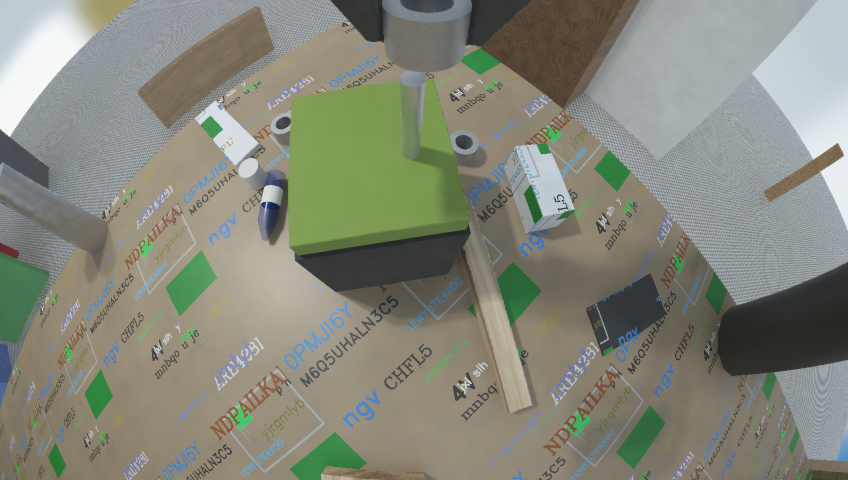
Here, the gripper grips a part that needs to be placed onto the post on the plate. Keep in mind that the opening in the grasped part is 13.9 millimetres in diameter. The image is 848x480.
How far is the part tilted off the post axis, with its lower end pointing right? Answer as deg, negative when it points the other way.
+1
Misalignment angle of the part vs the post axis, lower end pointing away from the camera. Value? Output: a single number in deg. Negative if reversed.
-2
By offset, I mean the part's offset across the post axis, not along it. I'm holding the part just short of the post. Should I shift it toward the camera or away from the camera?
I should shift it away from the camera.
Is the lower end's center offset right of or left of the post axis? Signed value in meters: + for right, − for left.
+0.003
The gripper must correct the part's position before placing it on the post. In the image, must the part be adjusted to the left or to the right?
To the left
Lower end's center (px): (424, 48)
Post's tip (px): (412, 78)
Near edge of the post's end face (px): (412, 86)
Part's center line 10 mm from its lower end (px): (426, 21)
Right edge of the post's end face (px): (425, 78)
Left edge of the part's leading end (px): (385, 48)
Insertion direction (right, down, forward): [-0.07, 0.31, 0.95]
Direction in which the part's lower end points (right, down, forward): [-0.05, 0.34, 0.94]
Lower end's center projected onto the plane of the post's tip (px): (422, 82)
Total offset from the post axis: 0.004 m
